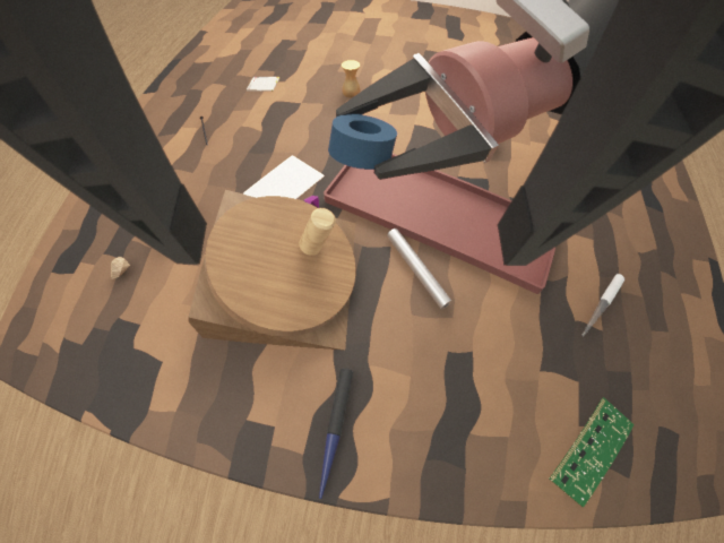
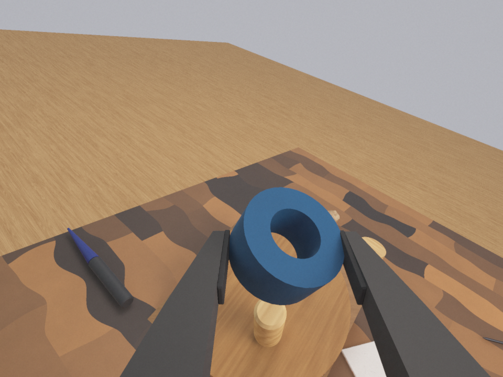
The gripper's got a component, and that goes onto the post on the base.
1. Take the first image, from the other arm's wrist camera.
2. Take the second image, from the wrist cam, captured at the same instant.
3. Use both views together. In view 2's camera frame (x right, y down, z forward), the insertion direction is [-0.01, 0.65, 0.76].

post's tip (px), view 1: (324, 217)
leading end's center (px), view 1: (359, 154)
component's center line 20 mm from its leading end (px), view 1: (365, 127)
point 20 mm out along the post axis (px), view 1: (331, 202)
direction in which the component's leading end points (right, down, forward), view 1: [-0.18, 0.72, 0.67]
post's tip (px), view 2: (270, 311)
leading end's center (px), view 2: (274, 254)
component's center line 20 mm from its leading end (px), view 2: (295, 232)
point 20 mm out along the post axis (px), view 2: (271, 299)
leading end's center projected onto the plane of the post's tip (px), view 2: (268, 313)
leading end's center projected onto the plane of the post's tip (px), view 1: (326, 218)
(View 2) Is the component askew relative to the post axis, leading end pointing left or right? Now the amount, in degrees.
left, 20.5°
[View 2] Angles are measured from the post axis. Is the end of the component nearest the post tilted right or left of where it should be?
left
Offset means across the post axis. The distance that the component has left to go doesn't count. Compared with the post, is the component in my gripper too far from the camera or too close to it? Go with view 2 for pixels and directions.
It's too close to the camera.
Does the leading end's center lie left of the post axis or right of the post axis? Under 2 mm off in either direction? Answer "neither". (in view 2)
neither
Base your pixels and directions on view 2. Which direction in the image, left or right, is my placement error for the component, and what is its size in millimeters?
Left, 1.0 mm
